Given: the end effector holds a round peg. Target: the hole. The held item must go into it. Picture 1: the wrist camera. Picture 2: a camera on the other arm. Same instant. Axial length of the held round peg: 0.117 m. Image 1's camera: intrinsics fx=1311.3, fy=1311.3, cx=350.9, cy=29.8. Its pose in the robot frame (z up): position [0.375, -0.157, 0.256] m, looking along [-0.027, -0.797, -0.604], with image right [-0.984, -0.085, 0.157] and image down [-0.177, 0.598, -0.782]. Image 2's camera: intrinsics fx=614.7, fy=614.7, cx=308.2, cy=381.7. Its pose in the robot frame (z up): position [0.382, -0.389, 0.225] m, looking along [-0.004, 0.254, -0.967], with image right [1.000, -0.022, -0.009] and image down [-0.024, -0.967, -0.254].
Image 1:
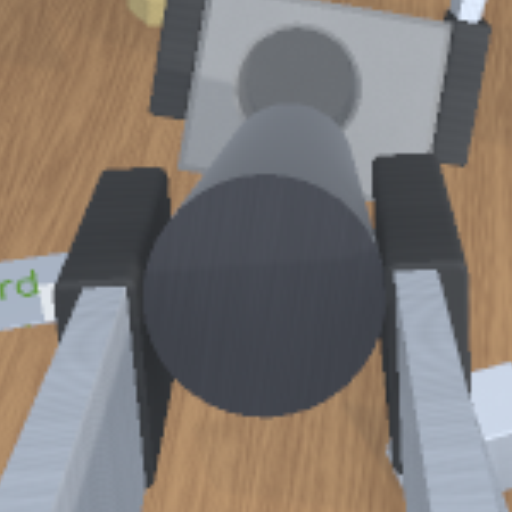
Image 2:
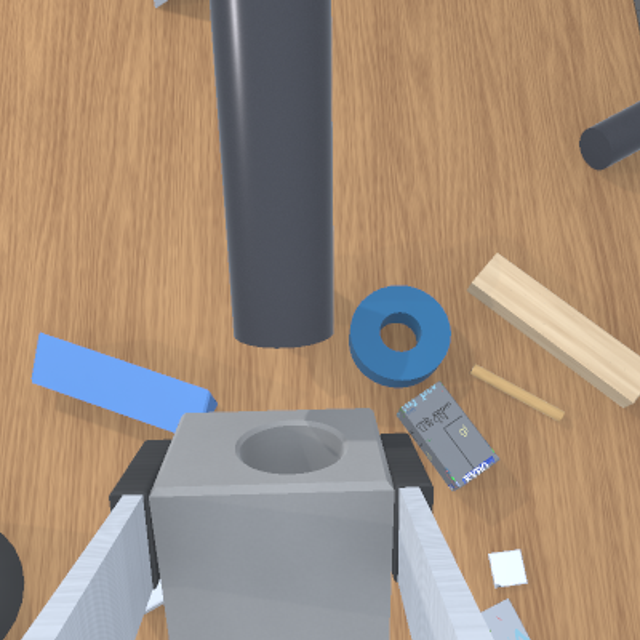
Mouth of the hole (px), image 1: (297, 87)
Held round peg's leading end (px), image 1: (289, 168)
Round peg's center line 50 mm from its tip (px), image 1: (282, 204)
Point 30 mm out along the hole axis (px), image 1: (294, 95)
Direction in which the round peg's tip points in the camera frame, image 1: [-0.03, 0.00, 1.00]
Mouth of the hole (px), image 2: (291, 444)
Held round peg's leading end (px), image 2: (283, 331)
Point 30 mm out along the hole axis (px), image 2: (287, 324)
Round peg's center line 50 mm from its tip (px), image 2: (274, 108)
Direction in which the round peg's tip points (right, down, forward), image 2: [0.02, 0.92, 0.38]
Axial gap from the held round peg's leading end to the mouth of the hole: 23.7 mm
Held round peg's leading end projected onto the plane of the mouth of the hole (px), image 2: (287, 419)
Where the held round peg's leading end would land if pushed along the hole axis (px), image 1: (291, 155)

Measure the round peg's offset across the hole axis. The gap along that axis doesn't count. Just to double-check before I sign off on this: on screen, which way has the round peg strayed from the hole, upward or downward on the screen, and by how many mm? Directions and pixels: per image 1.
Downward, 14.1 mm
